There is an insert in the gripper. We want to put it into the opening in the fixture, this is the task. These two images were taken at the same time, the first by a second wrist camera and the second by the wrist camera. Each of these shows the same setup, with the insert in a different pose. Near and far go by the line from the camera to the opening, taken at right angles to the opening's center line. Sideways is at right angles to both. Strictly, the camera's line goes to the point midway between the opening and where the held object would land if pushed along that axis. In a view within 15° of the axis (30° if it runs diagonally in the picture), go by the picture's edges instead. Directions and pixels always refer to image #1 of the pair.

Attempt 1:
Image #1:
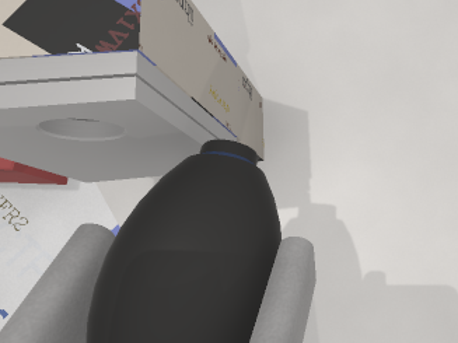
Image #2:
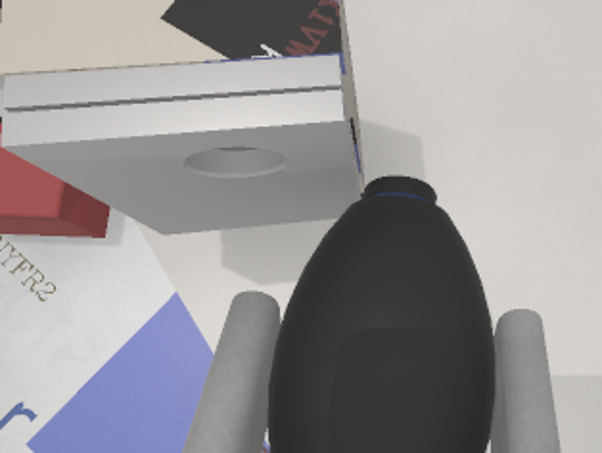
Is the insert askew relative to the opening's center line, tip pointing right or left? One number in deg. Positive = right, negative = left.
14

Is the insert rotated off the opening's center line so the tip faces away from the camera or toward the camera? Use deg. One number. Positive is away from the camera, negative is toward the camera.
7

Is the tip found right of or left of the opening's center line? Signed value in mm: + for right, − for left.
34

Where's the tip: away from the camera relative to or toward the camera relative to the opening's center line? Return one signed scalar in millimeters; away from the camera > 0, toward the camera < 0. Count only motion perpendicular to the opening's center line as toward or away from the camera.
4

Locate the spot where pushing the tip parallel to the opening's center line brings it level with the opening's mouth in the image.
[230, 138]

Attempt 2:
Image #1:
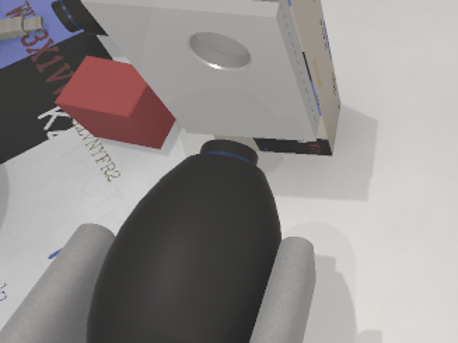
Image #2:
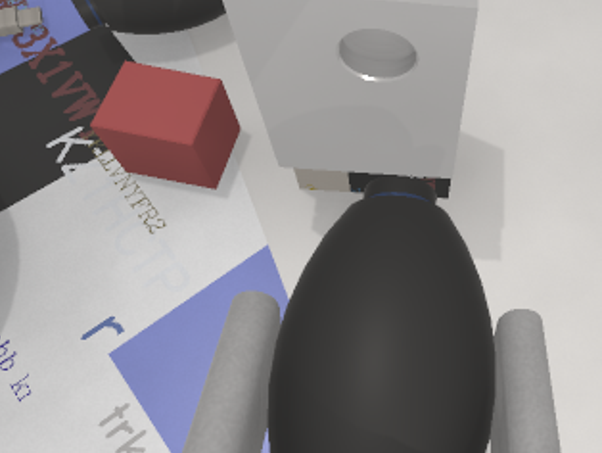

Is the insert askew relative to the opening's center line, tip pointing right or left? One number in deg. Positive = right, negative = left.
0

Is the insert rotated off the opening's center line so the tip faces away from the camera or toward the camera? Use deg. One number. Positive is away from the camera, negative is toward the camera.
0

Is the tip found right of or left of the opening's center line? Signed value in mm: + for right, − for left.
10

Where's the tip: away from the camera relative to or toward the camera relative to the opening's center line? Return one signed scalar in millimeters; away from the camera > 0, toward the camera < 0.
5

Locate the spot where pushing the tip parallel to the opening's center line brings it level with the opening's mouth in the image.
[252, 72]

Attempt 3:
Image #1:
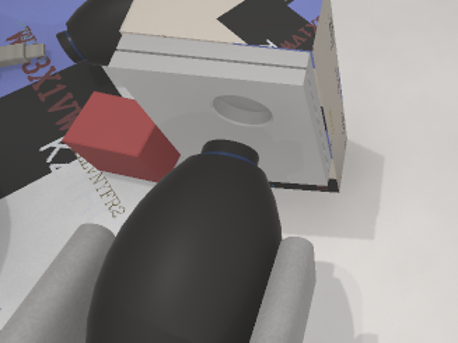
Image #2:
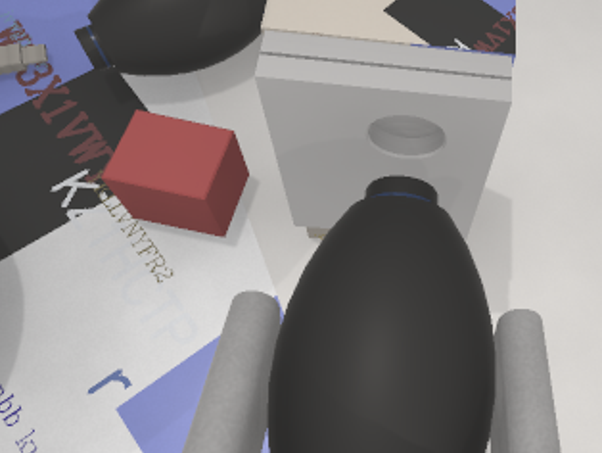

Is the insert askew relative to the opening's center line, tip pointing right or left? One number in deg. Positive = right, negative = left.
0

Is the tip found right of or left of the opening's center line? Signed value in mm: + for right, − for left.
0

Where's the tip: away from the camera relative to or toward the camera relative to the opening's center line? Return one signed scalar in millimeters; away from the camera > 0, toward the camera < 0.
0

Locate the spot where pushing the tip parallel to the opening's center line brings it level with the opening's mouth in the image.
[242, 112]

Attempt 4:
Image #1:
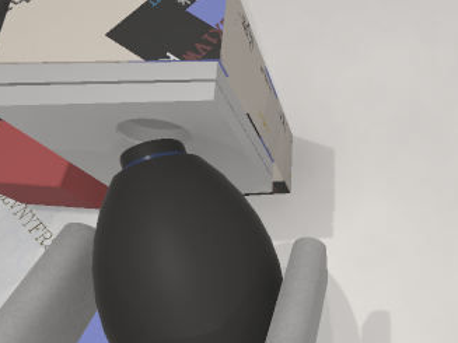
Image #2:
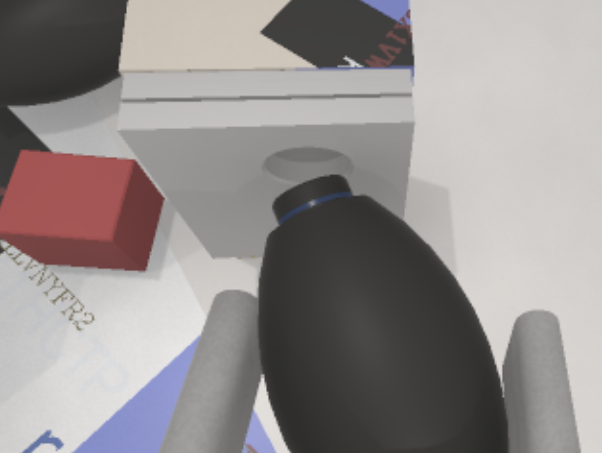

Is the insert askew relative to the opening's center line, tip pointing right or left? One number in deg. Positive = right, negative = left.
-22

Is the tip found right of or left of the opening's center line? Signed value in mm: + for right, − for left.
0

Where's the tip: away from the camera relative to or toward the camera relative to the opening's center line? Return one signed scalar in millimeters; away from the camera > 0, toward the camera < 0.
0

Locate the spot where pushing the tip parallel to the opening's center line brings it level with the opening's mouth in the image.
[155, 133]
